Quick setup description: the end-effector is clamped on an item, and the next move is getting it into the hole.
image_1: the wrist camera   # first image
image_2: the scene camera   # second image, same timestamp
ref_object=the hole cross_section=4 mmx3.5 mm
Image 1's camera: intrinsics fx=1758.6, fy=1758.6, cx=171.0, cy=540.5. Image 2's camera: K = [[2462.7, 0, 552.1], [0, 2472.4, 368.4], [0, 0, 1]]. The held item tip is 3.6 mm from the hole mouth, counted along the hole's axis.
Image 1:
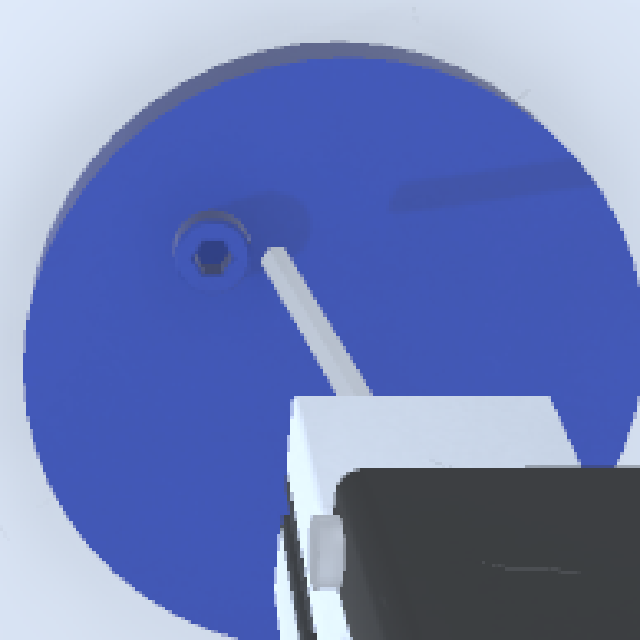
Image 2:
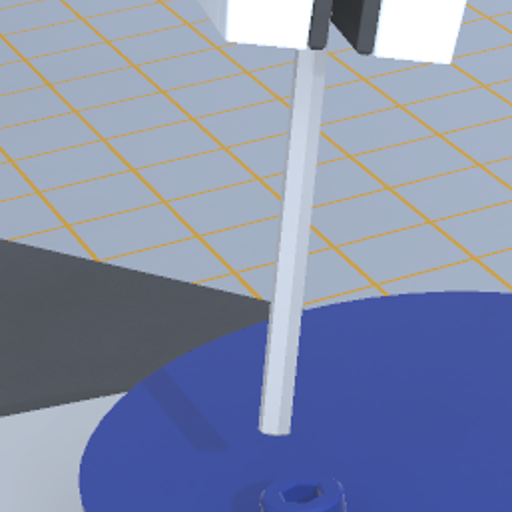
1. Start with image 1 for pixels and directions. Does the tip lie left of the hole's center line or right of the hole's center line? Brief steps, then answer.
Tip at (274, 258), hole at (213, 258)
Gap along the axis ≈ 3.6 mm
Pushed straight in, it lands at (271, 249)
Its miss has a component of 59.2 px right
Scale that way ≈ 9.84 px/mm
Offset = 59.2 / 9.84 = 6.0 mm
Final answer: right
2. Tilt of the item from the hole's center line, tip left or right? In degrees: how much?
10° left
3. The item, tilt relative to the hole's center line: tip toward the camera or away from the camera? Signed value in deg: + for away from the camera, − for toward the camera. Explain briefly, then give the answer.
Tip at (274, 258)
20 mm back along its center line: (339, 369)
If it were straight, that would be at (290, 318)
The difference has a component of 65.0 px away from the camera
At about 10.48 px/mm, that's 65.0 / 10.48 = 6.2 mm
Its rear end leans asin(6.2 / 20) = 18° that way, so its tip points toward the camera
Final answer: -18
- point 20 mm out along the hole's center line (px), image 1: (222, 316)
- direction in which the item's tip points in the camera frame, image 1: [-0.26, -0.63, 0.74]
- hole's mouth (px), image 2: (301, 491)
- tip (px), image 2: (273, 432)
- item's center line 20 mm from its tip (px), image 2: (294, 225)
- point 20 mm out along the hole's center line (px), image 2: (277, 300)
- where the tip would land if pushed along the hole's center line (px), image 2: (278, 465)
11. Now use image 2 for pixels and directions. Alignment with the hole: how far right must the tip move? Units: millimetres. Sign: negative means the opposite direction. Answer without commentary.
1.9
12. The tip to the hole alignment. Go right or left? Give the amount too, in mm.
1.9 mm right
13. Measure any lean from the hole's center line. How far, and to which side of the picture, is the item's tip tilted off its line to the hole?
13° to the left
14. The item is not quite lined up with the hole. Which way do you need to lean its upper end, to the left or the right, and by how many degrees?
To the left, 13°
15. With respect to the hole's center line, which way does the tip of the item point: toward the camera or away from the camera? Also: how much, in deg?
17° toward
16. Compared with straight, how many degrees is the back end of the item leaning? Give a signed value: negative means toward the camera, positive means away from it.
+17°
